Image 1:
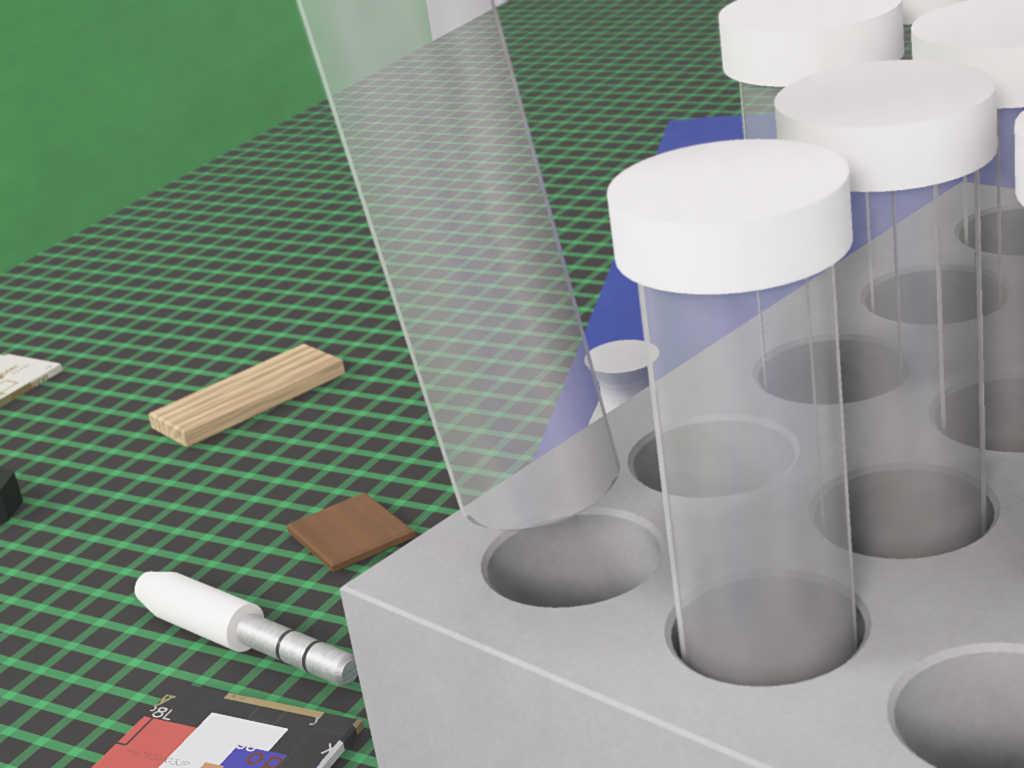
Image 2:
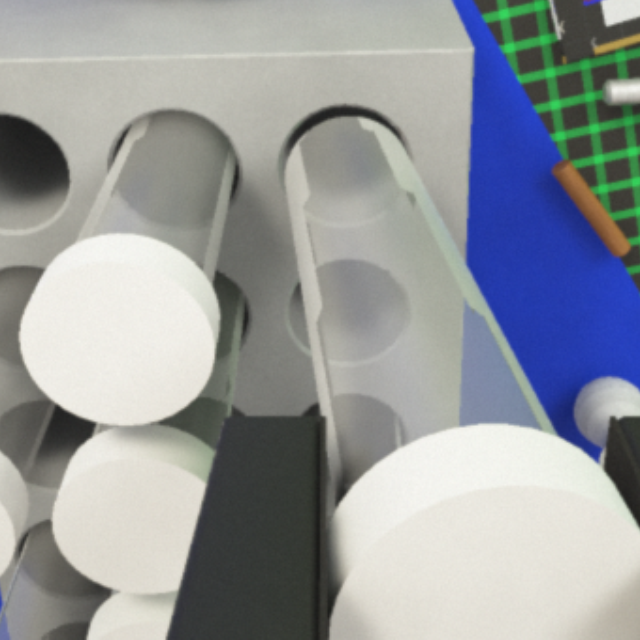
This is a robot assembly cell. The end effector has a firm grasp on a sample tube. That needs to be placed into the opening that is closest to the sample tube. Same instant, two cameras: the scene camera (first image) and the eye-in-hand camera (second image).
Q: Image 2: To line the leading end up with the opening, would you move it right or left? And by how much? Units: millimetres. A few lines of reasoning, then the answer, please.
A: Leading end at (347, 175), opening at (345, 167)
Gap along the axis ≈ 13.6 mm
Pushed straight in, it lands at (345, 148)
Its miss has a component of 1.2 px right
Scale that way ≈ 4.89 px/mm
Offset = 1.2 / 4.89 = 0.2 mm
So: Left, 0.2 mm
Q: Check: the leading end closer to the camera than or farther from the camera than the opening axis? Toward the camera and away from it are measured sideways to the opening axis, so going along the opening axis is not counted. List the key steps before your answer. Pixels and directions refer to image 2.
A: Image 2: leading end at (347, 175), opening at (345, 167)
Image 1: leading end at (540, 489), opening at (572, 554)
Let g be the gap along the axis, d the offset away from image 2's camera, and s the offset to the right in image 2
s ≈ 0.2 mm
In image 2 it looks 1.4 mm out along the axis: 0.4 g + 0.92 d = 1.4
In image 1 it looks 10.0 mm out along the axis: 0.85 g + 0.38 d + 0.36 s = 10.0
Solving: g = 13.7 mm, d = -4.4 mm
So: Closer
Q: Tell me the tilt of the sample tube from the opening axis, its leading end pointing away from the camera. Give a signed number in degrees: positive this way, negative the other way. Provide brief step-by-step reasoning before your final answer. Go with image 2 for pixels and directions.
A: Leading end at (347, 175)
50 mm back along its center line: (385, 288)
If it were straight, that would be at (354, 314)
The difference has a component of 22.7 px closer to the camera
At about 5.9 px/mm, that's 22.7 / 5.9 = 3.8 mm
Its tail end leans asin(3.8 / 50) = 4° that way, so its leading end points farther from the camera
So: 4
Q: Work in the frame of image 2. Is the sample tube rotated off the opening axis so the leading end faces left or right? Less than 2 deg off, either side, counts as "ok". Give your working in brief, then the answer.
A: Leading end at (347, 175)
50 mm back along its center line: (385, 288)
If it were straight, that would be at (354, 314)
The difference has a component of 31.6 px right
At about 6.86 px/mm, that's 31.6 / 6.86 = 4.6 mm
Its tail end leans asin(4.6 / 50) = 5° that way, so its leading end points left
So: Left
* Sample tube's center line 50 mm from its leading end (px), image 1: (446, 169)
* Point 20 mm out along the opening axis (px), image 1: (555, 437)
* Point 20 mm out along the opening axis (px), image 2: (347, 210)
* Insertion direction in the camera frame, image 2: [0.00, -0.42, 0.91]
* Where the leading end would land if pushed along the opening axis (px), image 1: (553, 568)
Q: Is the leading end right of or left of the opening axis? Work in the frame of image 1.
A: Left
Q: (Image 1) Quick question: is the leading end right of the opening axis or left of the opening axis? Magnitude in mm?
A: Left, 3.2 mm
